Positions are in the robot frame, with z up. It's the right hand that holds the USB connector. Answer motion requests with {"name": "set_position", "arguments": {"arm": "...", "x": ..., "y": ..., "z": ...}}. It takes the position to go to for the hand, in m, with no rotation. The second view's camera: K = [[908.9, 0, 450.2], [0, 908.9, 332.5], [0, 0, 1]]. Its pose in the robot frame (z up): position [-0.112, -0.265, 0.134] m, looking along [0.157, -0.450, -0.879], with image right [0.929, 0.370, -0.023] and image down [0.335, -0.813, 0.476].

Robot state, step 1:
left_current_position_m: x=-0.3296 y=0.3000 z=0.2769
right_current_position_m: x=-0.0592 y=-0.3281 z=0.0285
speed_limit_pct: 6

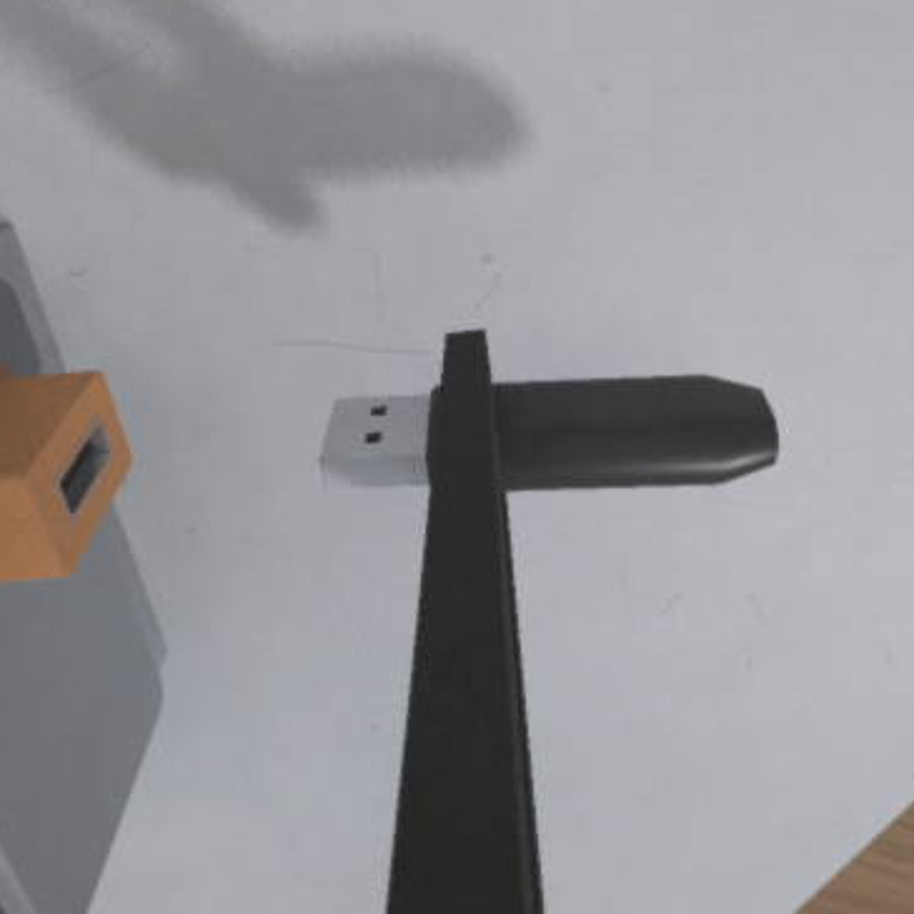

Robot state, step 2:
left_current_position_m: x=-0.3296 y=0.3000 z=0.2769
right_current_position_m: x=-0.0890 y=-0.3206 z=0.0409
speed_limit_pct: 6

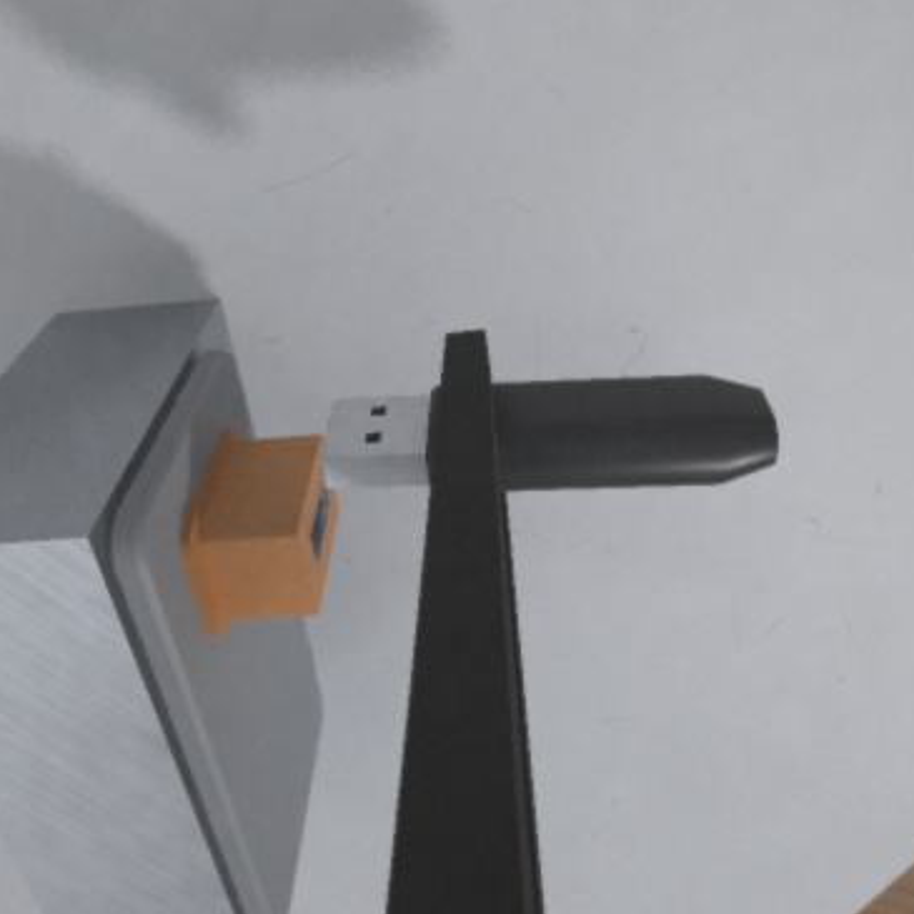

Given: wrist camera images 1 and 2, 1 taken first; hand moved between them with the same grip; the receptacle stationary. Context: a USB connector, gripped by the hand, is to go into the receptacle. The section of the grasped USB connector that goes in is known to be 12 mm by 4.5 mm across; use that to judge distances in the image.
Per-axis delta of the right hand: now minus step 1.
x=-0.0298 y=0.0075 z=0.0124
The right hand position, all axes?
x=-0.0890 y=-0.3206 z=0.0409
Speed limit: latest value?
6%
